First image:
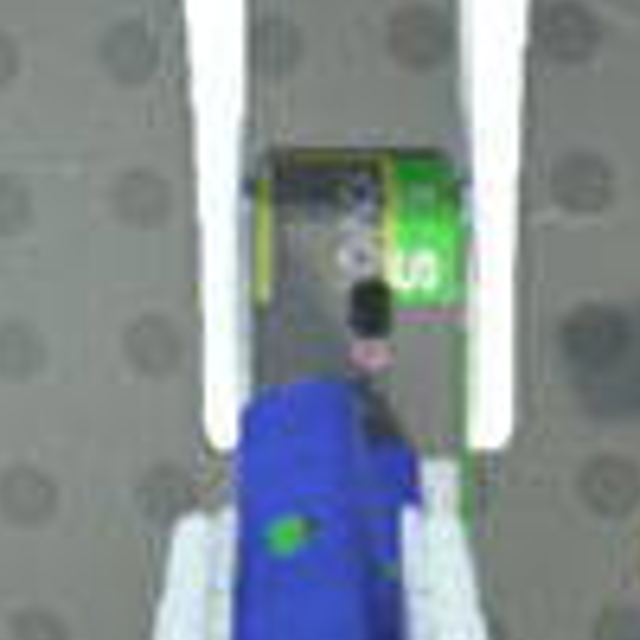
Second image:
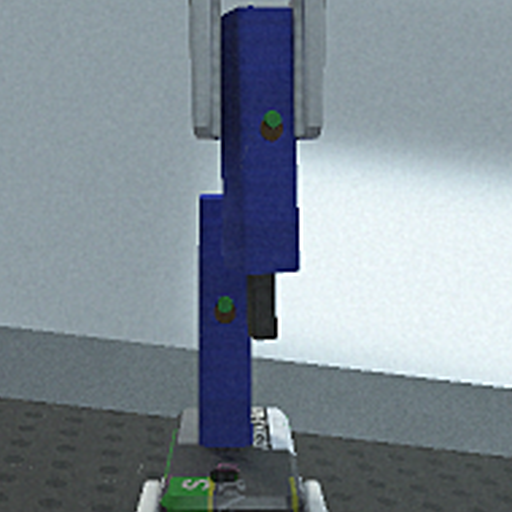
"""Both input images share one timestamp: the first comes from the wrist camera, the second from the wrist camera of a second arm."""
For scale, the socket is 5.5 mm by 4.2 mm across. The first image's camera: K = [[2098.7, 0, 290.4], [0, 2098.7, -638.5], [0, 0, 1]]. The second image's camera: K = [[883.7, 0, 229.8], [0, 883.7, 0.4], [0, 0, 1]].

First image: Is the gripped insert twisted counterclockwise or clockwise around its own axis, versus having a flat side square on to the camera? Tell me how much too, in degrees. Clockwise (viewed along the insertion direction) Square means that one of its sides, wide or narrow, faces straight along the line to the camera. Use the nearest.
Hard to tell from this view: probably between 9° counterclockwise and 37° counterclockwise. A closer look or another angle would help.

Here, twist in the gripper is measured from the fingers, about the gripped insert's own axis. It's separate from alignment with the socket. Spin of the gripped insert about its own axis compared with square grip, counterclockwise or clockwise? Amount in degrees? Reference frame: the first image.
Unclear from this view: probably between 3° clockwise and 25° counterclockwise. I'd look again from closer, or from another side.

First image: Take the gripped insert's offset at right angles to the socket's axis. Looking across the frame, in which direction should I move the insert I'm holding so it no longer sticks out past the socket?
To the right.

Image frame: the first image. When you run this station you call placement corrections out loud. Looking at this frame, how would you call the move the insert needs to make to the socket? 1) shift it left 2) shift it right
2

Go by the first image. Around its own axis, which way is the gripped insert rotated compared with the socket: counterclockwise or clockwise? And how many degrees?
Hard to tell from this view: somewhere between 3° clockwise and 25° counterclockwise. I'd look again from closer, or from another side.

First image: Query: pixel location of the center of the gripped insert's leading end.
[309, 407]

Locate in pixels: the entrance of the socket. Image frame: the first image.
[371, 308]

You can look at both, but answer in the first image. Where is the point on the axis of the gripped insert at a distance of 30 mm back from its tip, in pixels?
[317, 619]

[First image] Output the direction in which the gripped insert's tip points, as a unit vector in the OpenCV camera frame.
[-0.01, 0.01, 1.00]

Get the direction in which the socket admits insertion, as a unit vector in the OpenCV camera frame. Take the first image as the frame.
[0.01, 0.01, 1.00]

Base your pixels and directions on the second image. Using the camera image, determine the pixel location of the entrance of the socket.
[224, 475]

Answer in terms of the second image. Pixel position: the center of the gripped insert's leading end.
[262, 336]

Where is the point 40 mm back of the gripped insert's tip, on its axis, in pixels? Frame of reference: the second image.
[255, 73]

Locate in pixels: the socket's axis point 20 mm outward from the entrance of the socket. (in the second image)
[224, 334]

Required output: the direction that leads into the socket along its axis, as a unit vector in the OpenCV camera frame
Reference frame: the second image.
[0.00, 0.99, -0.16]

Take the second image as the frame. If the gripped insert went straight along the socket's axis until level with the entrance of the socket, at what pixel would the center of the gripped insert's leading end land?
[262, 476]

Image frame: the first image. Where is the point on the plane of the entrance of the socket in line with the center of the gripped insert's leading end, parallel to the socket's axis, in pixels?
[309, 304]
